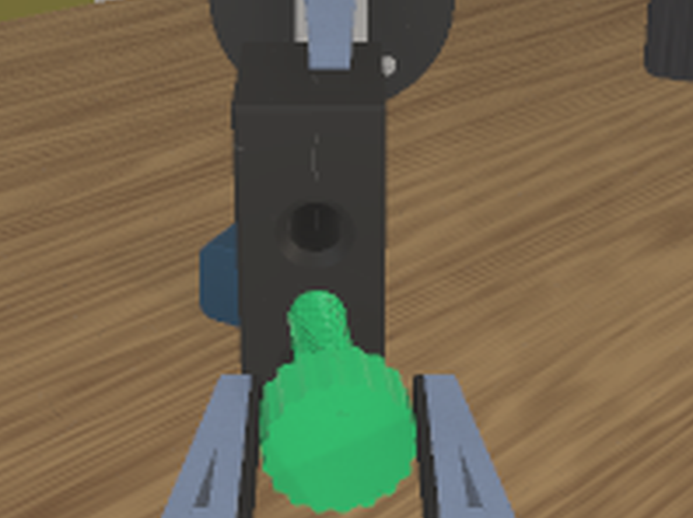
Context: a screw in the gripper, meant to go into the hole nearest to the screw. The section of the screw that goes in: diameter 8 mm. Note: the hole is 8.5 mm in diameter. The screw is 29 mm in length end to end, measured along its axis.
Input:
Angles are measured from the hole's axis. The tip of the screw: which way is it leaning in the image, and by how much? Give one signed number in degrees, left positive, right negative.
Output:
7°
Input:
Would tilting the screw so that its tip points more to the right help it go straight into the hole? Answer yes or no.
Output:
yes
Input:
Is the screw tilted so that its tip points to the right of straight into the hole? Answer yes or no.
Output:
no
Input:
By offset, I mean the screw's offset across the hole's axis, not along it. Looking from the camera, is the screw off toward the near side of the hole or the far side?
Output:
Far side
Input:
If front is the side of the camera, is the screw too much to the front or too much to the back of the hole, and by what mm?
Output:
Too much to the back, 4.6 mm.
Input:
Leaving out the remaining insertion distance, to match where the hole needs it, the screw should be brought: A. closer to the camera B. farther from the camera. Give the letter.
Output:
A
